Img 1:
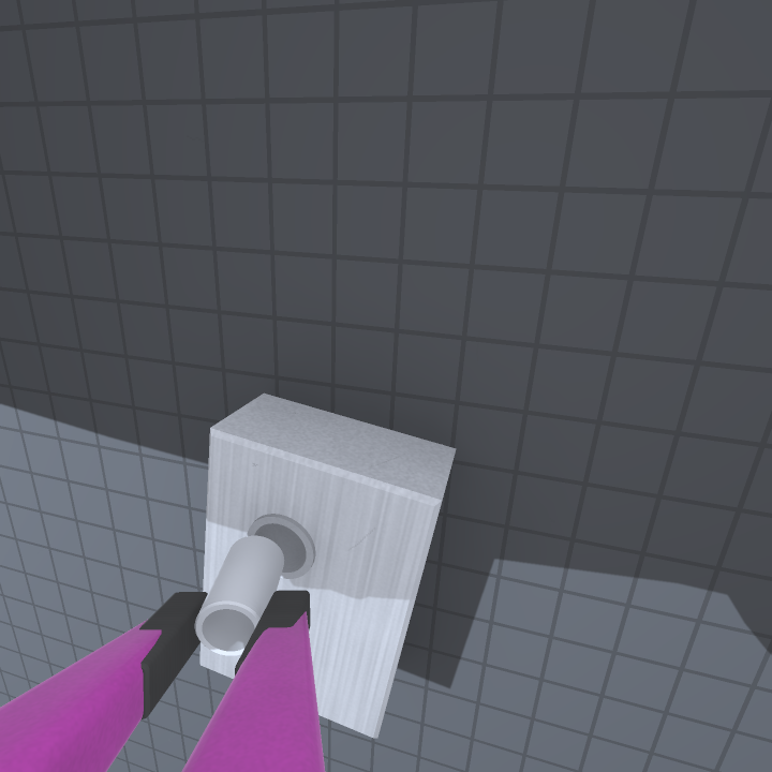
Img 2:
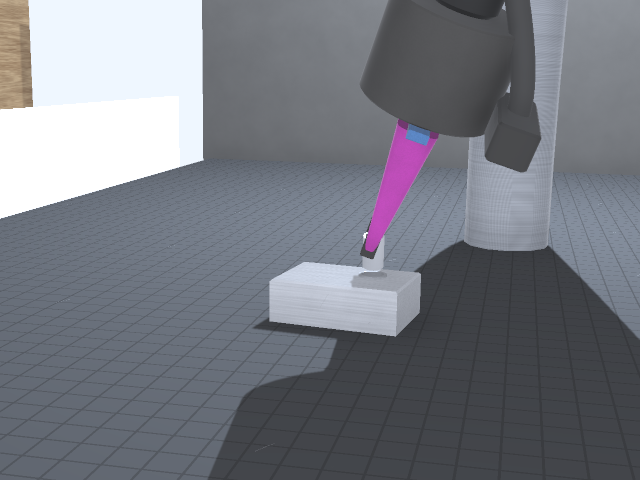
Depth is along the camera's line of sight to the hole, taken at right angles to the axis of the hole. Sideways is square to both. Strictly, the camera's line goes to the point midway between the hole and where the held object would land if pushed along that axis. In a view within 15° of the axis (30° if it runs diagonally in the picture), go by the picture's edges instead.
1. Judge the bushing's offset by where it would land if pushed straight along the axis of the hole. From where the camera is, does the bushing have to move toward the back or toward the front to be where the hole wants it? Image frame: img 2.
front
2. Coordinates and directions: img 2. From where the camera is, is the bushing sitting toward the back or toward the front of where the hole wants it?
back
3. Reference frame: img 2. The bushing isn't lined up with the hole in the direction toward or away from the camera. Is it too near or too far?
Too far
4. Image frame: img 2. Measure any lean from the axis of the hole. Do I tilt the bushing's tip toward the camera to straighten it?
Yes.
